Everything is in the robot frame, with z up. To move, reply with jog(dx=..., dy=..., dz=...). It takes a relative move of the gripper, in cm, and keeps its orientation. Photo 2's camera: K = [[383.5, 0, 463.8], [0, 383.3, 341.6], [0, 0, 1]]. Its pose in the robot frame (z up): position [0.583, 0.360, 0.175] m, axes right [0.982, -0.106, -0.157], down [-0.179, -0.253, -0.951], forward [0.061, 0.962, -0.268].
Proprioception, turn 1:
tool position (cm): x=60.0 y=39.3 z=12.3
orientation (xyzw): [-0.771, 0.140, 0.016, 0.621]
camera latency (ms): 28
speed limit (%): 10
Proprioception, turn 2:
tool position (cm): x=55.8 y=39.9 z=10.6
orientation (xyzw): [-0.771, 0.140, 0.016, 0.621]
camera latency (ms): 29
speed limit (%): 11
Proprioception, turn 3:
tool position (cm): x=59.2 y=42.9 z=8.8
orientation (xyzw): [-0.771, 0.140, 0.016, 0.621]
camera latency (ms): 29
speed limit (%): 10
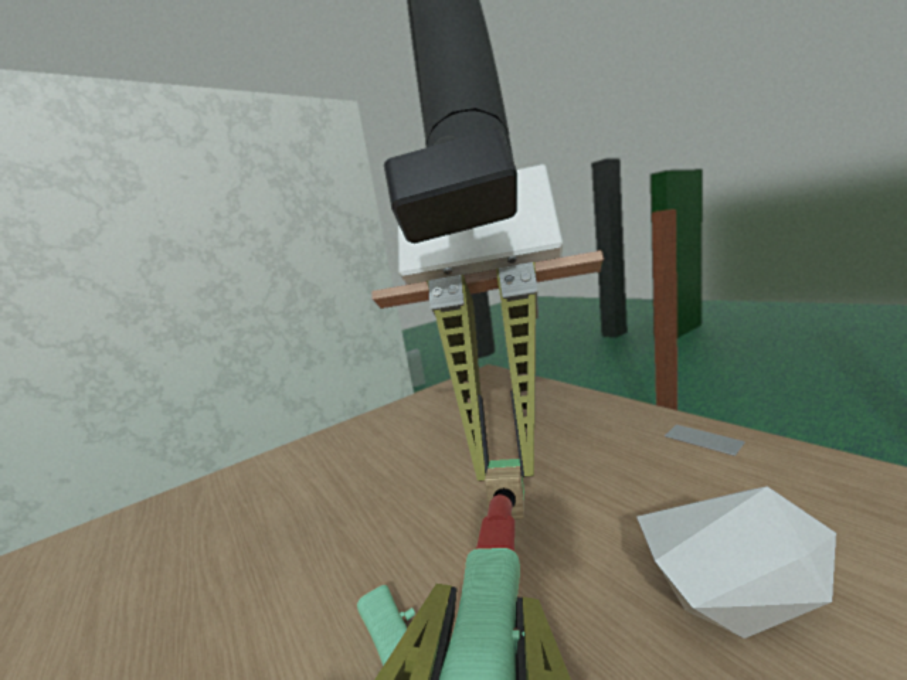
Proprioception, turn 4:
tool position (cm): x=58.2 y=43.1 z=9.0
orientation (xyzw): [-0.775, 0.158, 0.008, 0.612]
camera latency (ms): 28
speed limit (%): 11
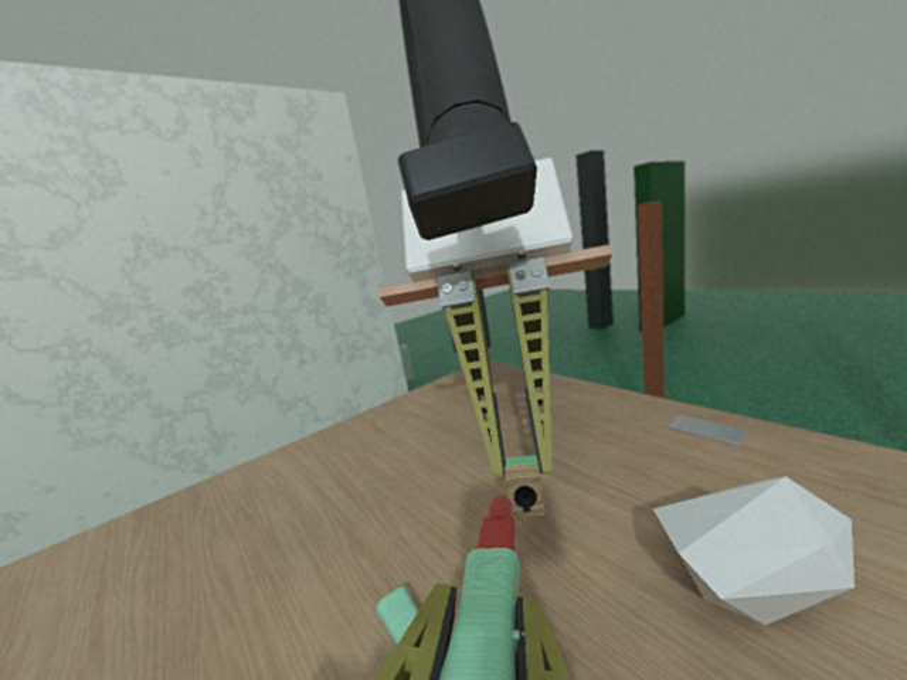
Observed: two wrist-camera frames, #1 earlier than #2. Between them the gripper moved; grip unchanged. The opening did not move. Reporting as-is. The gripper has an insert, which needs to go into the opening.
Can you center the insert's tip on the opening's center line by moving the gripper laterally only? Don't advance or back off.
jog(dx=0.9, dy=-0.3, dz=-0.3)
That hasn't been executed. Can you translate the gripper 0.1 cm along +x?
jog(dx=0.1, dy=0.0, dz=0.0)
